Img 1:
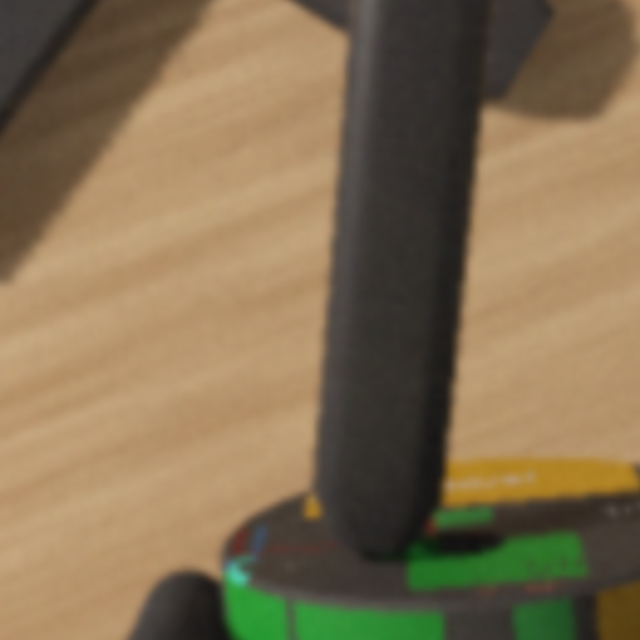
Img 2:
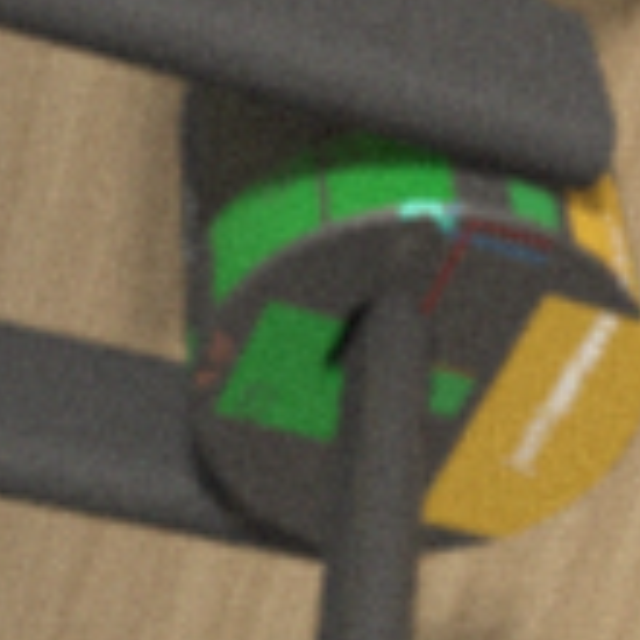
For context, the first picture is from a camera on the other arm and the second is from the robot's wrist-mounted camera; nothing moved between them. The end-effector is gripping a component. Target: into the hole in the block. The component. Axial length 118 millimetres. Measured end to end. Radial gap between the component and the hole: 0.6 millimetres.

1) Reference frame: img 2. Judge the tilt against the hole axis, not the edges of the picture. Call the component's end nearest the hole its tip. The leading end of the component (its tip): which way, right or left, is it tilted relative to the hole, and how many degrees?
Right, 9°
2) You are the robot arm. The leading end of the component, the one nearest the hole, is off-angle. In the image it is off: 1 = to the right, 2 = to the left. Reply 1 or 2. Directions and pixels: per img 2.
1
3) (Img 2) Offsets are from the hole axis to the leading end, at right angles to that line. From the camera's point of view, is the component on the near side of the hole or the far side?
The near side.
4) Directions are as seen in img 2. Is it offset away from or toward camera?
Toward
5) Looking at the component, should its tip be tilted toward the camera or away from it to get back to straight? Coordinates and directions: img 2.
away
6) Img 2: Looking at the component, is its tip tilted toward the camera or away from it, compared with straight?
toward
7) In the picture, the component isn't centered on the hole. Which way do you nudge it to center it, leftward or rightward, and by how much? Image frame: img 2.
Leftward, 2 mm
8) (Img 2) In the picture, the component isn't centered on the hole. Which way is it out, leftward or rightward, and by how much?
Rightward, 2 mm
